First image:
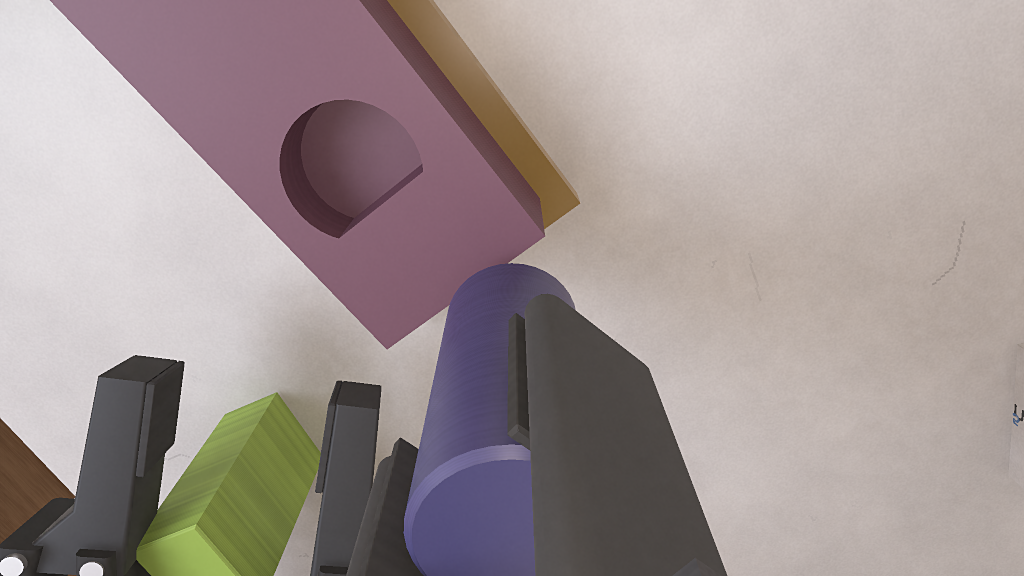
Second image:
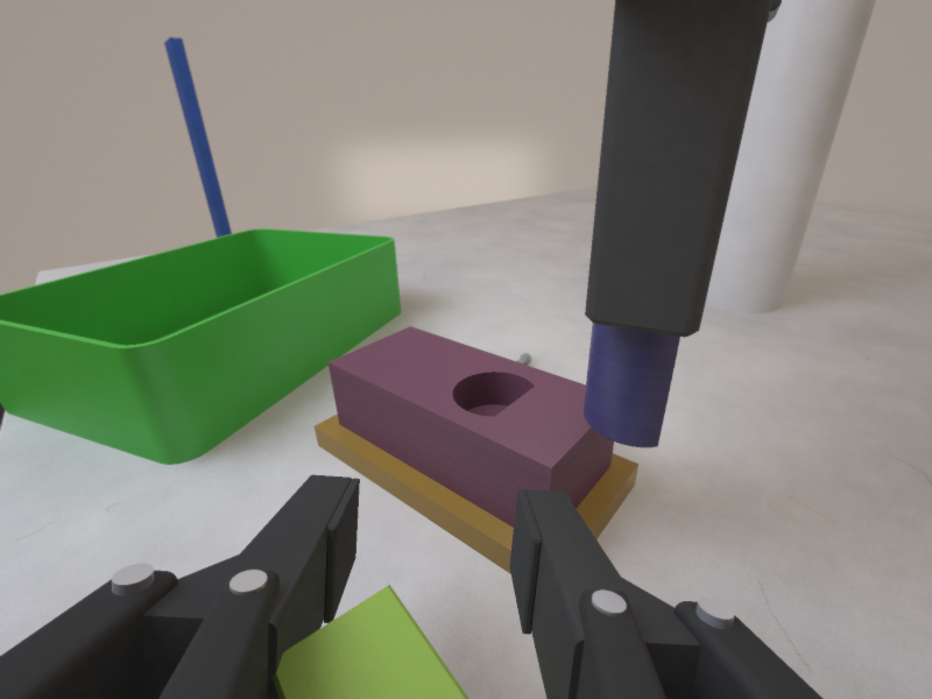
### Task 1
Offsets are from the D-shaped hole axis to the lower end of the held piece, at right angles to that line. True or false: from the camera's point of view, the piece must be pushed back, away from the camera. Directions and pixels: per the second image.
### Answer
True
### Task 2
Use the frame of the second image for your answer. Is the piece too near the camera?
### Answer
Yes
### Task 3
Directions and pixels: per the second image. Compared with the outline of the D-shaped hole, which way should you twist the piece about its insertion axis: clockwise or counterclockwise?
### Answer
Twist it clockwise.
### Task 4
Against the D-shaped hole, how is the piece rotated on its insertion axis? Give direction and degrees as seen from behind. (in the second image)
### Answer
Anticlockwise 13°
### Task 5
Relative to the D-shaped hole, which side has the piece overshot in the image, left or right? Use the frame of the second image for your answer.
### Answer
Right
